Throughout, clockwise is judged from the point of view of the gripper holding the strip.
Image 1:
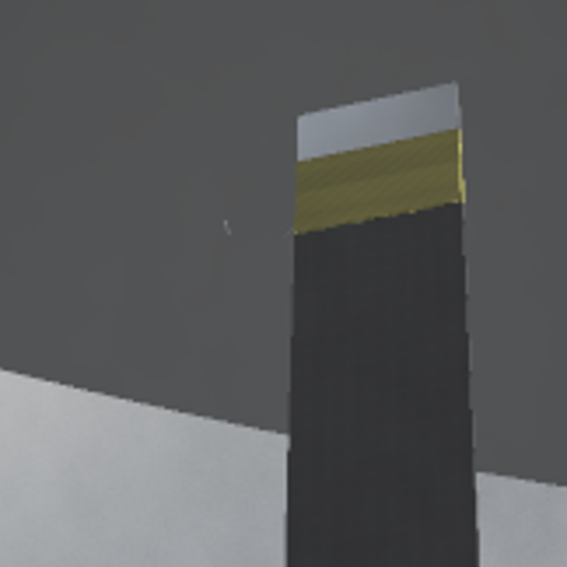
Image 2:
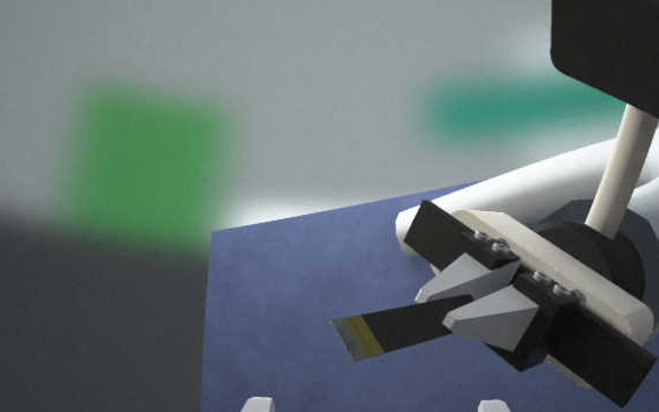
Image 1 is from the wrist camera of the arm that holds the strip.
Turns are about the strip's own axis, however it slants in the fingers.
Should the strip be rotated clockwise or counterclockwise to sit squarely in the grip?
clockwise
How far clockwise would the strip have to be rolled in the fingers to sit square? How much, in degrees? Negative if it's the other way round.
+18
